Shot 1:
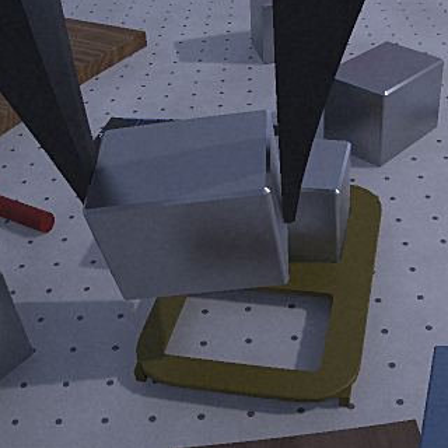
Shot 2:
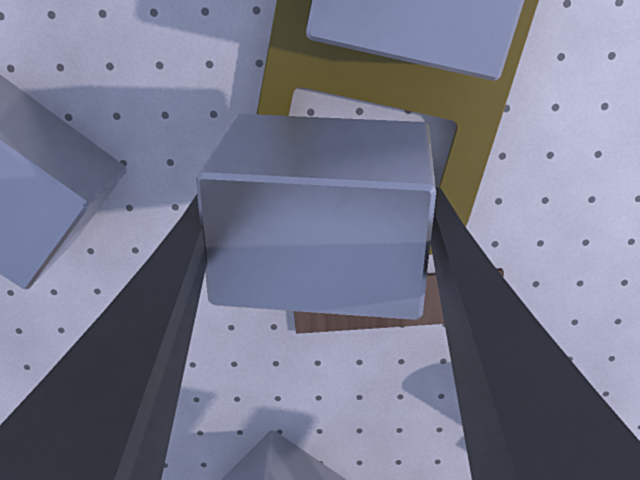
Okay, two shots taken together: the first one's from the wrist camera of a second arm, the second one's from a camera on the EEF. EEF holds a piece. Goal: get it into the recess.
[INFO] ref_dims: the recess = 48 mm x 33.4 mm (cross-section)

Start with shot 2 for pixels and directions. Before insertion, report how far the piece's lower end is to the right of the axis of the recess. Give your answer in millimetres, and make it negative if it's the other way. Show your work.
Leading end at (329,177), recess at (364,160)
Gap along the axis ≈ 27.3 mm
Pushed straight in, it lands at (329,151)
Its miss has a component of 35.2 px to the left
Scale that way ≈ 3.43 px/mm
Offset = 35.2 / 3.43 = 10.3 mm
Answer: -10.3

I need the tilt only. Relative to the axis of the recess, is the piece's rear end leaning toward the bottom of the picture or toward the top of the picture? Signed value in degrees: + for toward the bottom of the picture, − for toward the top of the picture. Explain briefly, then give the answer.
Leading end at (329,177)
30 mm back along its center line: (316,238)
If it were straight, that would be at (330,218)
The difference has a component of 20.4 px toward the bottom of the picture
At about 4.46 px/mm, that's 20.4 / 4.46 = 4.6 mm
Its rear end leans asin(4.6 / 30) = 9° that way, so its leading end points toward the top of the picture
Answer: 9

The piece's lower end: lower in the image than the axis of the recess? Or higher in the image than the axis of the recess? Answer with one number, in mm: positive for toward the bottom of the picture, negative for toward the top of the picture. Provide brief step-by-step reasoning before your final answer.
Leading end at (329,177), recess at (364,160)
Gap along the axis ≈ 27.3 mm
Pushed straight in, it lands at (329,151)
Its miss has a component of 9.2 px toward the top of the picture
Scale that way ≈ 3.35 px/mm
Offset = 9.2 / 3.35 = 2.7 mm
Answer: -2.7

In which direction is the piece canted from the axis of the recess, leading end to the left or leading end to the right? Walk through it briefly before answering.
Leading end at (329,177)
30 mm back along its center line: (316,238)
If it were straight, that would be at (330,218)
The difference has a component of 14.0 px to the left
At about 4.77 px/mm, that's 14.0 / 4.77 = 2.9 mm
Its rear end leans asin(2.9 / 30) = 6° that way, so its leading end points to the right
Answer: Right

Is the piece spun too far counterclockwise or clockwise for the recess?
Counterclockwise

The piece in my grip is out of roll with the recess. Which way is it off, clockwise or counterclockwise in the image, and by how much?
Counterclockwise, by 11°.

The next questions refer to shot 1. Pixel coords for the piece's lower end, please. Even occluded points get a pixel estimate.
(207,250)

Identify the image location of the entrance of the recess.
(250,322)

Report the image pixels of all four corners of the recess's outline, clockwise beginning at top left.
(191,279), (334,293), (319,372), (160,353)

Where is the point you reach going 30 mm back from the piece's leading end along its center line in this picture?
(182,172)

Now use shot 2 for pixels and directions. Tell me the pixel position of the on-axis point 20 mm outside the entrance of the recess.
(368,180)

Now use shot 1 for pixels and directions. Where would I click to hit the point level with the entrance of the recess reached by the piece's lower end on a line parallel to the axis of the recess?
(217,317)
